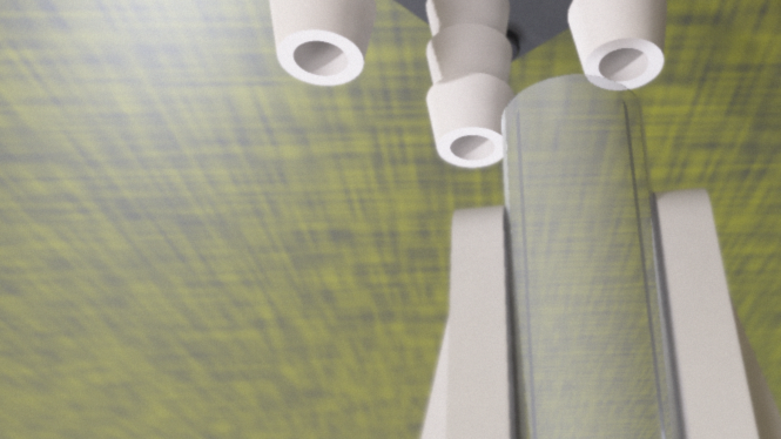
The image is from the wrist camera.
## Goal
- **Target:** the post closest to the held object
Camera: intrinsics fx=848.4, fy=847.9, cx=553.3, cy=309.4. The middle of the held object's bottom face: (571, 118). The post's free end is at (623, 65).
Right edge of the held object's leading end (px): (642, 109)

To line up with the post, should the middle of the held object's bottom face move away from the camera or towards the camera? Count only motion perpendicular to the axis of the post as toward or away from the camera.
Away

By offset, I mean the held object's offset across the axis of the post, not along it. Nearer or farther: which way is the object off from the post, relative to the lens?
Nearer
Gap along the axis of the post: 7 mm
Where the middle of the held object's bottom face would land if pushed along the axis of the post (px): (566, 57)
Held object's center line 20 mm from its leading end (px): (588, 309)
